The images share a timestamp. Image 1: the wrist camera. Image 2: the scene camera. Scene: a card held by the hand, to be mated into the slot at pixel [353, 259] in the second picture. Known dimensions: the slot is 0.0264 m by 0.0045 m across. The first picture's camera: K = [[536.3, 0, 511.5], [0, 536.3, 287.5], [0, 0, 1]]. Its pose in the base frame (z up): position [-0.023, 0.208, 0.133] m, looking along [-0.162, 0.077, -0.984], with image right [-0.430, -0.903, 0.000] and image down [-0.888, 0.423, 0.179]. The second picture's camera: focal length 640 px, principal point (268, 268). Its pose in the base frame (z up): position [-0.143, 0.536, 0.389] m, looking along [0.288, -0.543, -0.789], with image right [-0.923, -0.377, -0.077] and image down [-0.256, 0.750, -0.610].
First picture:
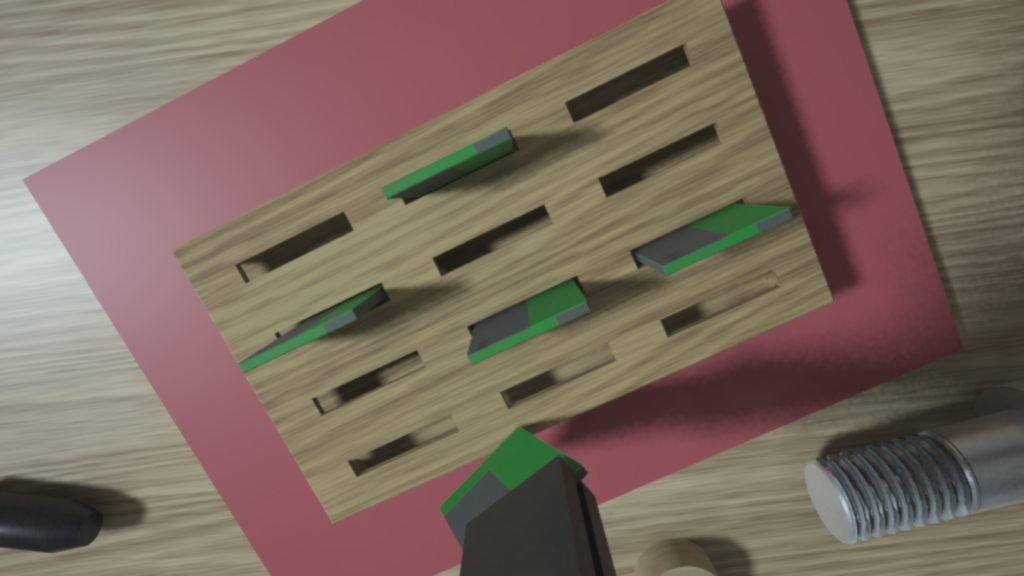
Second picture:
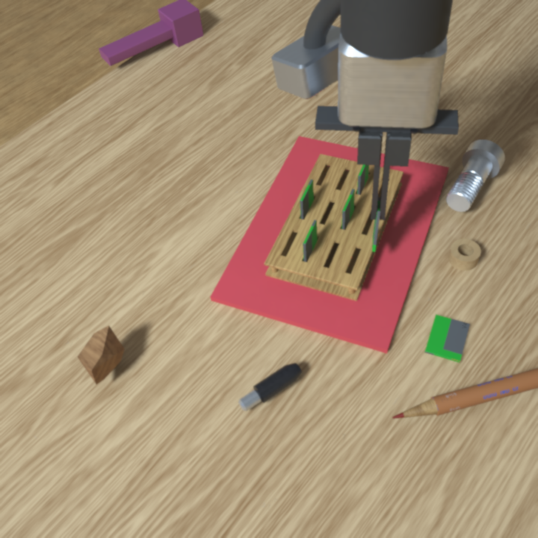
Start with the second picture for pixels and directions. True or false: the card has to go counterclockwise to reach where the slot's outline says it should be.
False.

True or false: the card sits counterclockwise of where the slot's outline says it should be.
True.

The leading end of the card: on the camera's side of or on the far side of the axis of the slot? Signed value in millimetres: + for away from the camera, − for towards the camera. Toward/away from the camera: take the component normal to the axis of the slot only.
12

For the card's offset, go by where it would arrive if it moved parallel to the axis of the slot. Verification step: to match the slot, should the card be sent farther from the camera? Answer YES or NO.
NO

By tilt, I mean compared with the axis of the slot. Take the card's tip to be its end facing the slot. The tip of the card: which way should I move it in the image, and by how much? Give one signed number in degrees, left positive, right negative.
-2.9°

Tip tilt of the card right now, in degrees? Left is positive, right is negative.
+2.9°

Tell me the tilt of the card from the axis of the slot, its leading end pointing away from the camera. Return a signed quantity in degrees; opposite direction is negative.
-22.6

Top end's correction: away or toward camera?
toward

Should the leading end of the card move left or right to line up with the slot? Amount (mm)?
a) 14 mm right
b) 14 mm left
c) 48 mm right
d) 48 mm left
b
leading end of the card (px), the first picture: (482, 468)
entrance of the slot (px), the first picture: (403, 446)
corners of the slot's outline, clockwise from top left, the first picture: (347, 461), (450, 414), (459, 431), (356, 477)
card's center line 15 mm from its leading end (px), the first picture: (503, 490)
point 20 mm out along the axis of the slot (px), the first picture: (382, 495)
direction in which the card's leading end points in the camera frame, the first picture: [-0.33, 0.04, 0.94]
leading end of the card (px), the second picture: (373, 244)
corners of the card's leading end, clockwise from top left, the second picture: (372, 236), (375, 236), (375, 251), (372, 251)
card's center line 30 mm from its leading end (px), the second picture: (378, 206)
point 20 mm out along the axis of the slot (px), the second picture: (354, 242)
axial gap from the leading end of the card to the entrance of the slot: 5 mm
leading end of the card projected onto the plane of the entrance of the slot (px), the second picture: (373, 248)
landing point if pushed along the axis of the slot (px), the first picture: (483, 458)

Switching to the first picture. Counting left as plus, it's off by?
-18 mm
